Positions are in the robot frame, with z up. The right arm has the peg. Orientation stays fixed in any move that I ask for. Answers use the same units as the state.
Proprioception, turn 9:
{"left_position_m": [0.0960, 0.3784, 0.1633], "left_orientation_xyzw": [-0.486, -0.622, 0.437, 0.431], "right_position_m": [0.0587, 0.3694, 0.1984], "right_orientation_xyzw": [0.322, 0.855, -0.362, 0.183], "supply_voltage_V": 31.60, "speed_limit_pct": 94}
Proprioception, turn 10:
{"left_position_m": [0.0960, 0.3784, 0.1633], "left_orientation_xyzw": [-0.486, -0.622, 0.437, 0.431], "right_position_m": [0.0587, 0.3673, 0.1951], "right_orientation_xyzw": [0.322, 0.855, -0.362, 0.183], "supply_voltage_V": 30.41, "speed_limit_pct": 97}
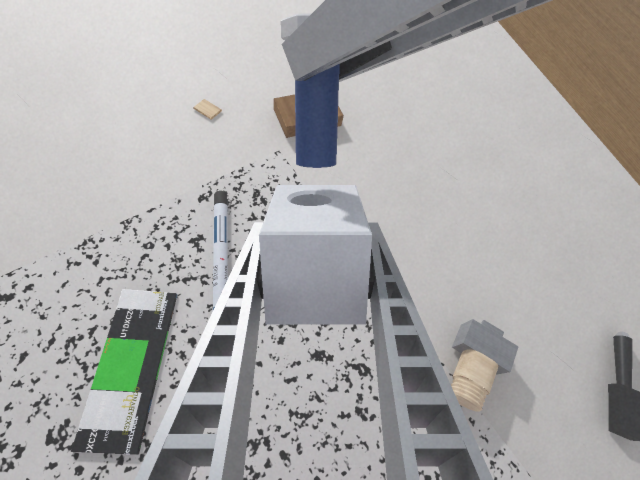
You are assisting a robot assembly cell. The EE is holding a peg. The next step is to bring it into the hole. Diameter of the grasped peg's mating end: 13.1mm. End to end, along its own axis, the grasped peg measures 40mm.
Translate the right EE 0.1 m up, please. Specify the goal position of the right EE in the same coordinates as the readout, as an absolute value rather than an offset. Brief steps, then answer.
Now at [0.0587, 0.3673, 0.1951]
Move by [0.0000, 0.0000, 0.1000]
x: 0.0587 + 0.0000 = 0.0587
y: 0.3673 + 0.0000 = 0.3673
z: 0.1951 + 0.1000 = 0.2951
Answer: [0.0587, 0.3673, 0.2951]

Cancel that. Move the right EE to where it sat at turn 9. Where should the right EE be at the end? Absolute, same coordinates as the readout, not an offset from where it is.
[0.0587, 0.3694, 0.1984]
